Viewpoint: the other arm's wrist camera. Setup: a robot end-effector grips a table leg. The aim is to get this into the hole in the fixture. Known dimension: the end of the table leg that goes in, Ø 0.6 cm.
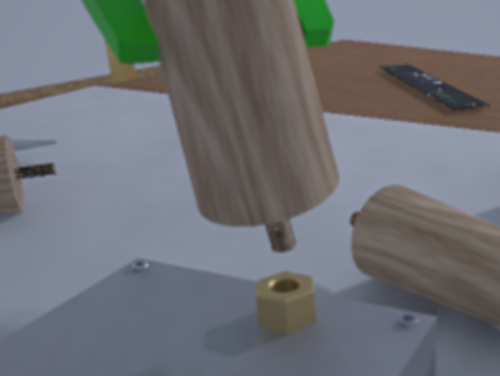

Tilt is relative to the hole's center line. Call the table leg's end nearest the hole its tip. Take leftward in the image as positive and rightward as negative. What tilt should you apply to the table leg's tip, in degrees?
9°
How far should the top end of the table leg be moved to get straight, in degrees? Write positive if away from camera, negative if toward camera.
+7°
